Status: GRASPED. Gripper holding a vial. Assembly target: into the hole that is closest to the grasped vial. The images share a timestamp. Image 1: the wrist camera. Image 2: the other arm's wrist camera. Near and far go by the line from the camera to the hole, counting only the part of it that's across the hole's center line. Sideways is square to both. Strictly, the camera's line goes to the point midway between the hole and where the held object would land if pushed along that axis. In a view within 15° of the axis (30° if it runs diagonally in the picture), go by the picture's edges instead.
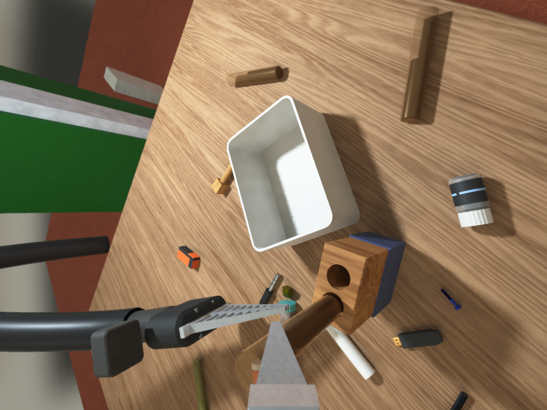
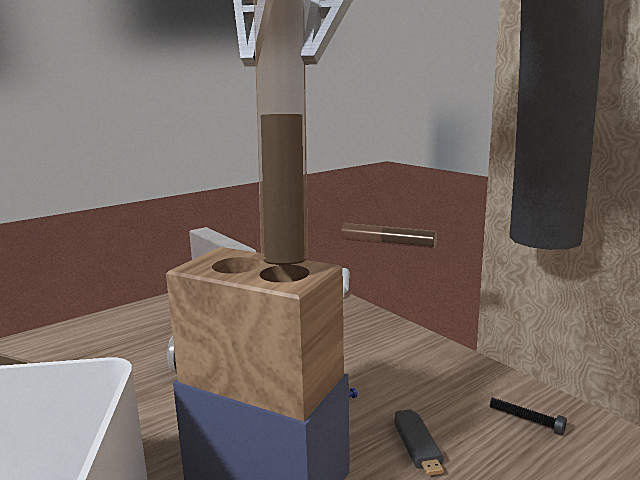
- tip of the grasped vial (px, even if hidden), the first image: [329, 307]
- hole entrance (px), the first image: [331, 305]
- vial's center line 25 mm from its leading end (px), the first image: [316, 317]
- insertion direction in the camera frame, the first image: [0.63, 0.01, 0.77]
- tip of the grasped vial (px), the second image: [284, 260]
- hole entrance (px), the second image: [284, 273]
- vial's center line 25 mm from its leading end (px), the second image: [283, 197]
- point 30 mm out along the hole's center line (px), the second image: [281, 199]
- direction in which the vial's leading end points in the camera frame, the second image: [0.01, 0.99, 0.17]
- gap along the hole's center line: 5 mm
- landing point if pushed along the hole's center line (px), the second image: [285, 272]
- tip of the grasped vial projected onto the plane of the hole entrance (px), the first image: [332, 305]

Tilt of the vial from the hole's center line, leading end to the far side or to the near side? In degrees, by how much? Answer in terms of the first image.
far side, 6°

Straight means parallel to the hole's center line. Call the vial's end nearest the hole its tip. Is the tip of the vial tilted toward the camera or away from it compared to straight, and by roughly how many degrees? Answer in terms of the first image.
Away from the camera, 6°

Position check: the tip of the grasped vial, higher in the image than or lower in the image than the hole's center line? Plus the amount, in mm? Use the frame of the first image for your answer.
0 mm
